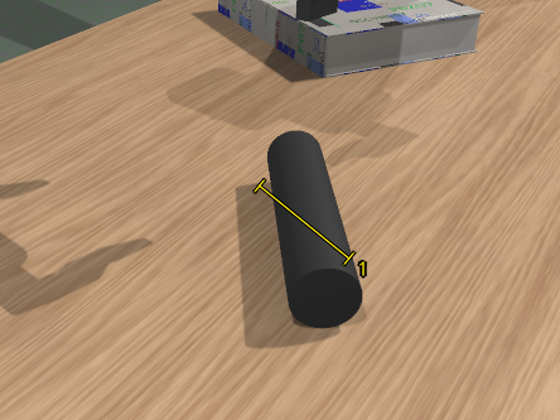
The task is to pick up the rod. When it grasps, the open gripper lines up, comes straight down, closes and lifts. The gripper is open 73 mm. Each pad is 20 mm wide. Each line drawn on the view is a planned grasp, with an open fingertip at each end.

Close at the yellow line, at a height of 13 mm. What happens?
A finger hits the rod on the way in.
